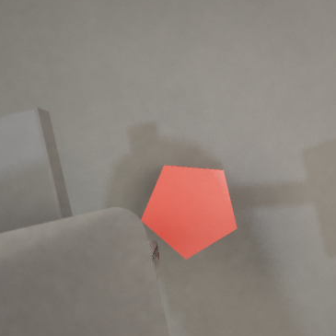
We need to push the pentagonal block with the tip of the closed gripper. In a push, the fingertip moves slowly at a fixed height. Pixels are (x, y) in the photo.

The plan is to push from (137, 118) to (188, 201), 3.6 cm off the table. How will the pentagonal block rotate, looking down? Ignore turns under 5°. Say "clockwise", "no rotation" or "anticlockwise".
no rotation
